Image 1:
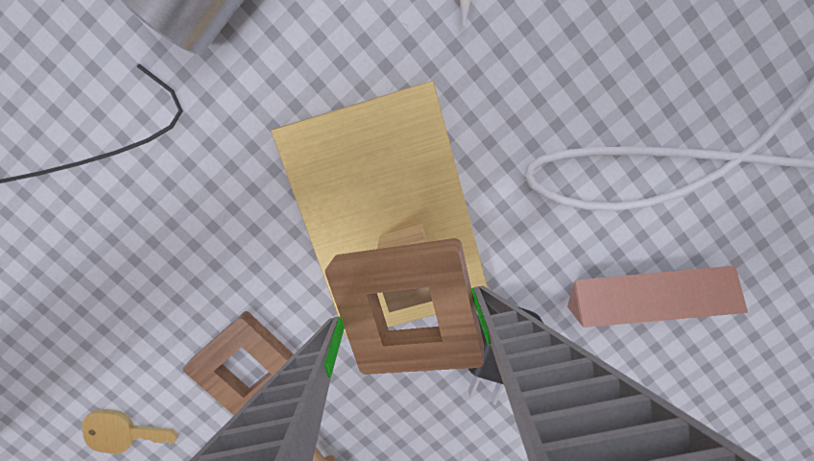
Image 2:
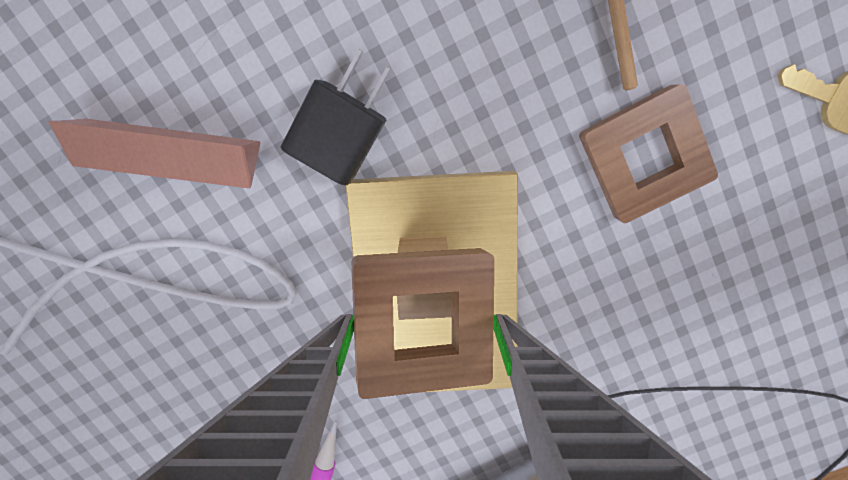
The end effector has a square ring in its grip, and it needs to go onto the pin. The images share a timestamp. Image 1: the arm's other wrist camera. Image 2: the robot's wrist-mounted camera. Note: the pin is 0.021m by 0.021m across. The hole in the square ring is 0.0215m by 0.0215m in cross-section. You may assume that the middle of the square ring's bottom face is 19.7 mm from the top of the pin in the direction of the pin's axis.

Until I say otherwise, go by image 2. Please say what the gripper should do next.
Tilt the square ring's rear end 13° left and 7° away from the camera, pivoting on its leading end. Roll it 3° counterclockwise, as seen from its rear end. Move the square ring 1.1 mm right. Then push it straight on.
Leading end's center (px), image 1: (409, 303)
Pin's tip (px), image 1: (406, 282)
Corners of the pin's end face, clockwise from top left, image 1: (373, 265), (425, 251), (439, 299), (389, 312)
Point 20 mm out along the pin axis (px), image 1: (406, 304)
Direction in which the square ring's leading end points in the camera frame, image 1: [0.19, -0.42, 0.89]
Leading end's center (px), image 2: (420, 316)
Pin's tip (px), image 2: (424, 293)
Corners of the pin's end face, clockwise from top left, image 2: (394, 268), (450, 265), (453, 317), (398, 320)
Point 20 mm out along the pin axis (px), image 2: (424, 316)
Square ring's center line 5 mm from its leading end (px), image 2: (424, 321)
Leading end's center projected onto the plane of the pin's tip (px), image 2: (421, 293)
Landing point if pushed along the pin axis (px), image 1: (409, 281)
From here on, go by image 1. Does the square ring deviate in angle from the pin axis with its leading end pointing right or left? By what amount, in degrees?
11° right
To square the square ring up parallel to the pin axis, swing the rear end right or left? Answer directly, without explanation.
Right
